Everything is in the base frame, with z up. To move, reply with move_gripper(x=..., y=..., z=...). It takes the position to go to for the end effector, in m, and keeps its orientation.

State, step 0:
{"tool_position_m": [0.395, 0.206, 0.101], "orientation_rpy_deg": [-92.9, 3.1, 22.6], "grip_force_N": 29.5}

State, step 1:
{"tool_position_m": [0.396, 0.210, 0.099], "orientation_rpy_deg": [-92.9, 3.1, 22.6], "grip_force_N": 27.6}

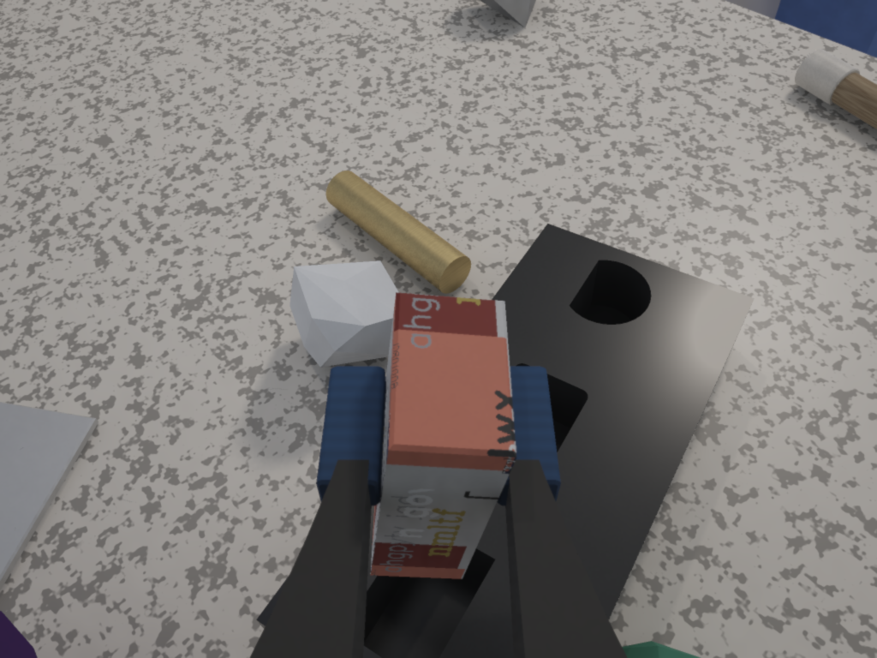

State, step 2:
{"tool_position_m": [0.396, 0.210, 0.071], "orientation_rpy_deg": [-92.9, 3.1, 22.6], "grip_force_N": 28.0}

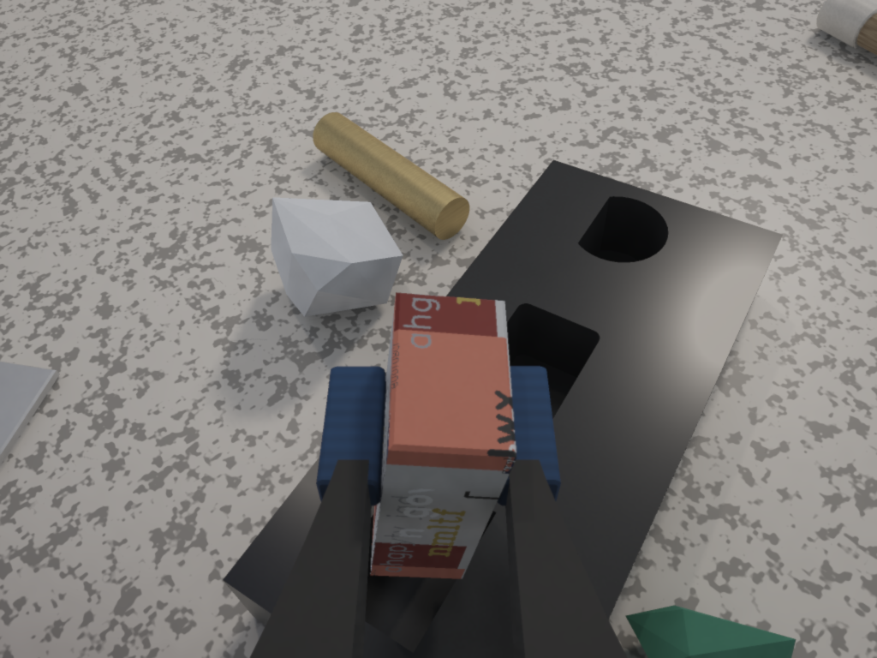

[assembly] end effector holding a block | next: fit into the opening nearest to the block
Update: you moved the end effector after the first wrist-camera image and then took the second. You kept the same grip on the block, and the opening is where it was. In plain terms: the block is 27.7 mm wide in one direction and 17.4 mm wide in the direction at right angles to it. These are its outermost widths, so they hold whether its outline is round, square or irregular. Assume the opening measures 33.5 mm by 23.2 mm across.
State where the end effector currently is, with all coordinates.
[0.396, 0.210, 0.071]
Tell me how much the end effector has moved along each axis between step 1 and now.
[0.000, 0.000, -0.028]
